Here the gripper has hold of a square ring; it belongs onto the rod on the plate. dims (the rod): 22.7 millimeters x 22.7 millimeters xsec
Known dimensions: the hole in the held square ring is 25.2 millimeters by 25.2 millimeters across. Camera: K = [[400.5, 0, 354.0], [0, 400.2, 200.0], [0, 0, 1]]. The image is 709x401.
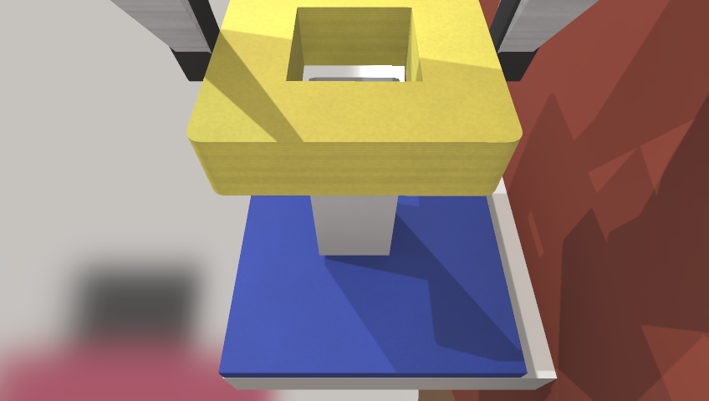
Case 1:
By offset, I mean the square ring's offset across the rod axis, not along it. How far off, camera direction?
1.0 mm too far from the camera.
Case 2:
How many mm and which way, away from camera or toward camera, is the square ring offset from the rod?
1.0 mm away from the camera.
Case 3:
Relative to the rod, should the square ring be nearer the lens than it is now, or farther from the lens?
Nearer
